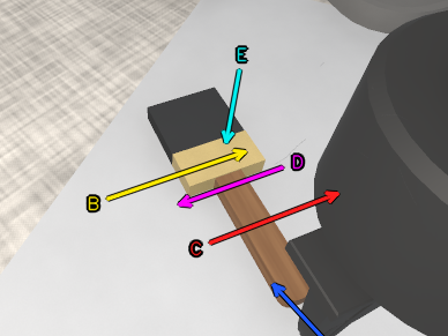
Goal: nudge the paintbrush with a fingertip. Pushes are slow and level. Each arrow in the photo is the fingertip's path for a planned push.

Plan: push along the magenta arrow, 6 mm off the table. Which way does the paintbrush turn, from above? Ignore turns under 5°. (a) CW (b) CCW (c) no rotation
a
